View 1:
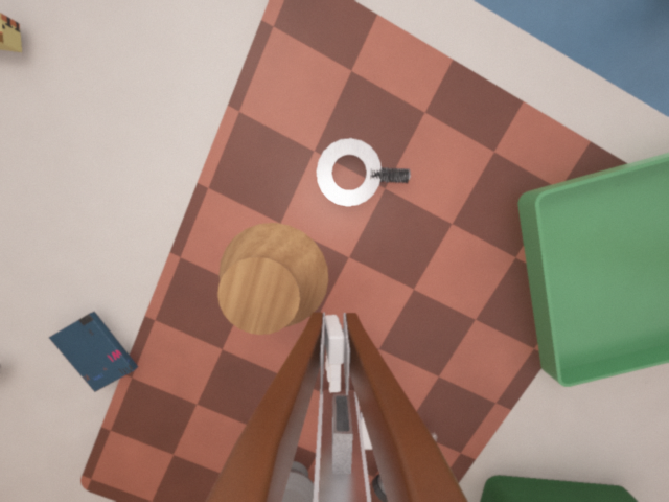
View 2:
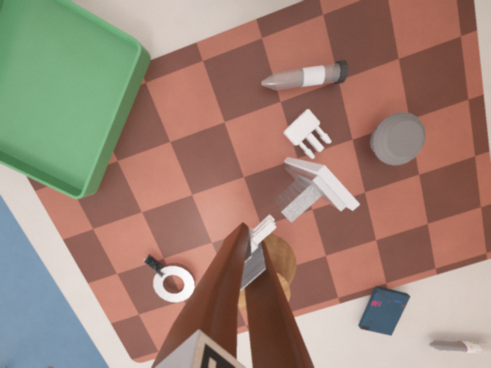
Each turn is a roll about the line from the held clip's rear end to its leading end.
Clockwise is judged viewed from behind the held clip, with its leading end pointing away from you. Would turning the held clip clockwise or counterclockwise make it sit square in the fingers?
clockwise
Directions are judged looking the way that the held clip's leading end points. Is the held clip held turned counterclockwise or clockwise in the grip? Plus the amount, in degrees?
counterclockwise, 8°
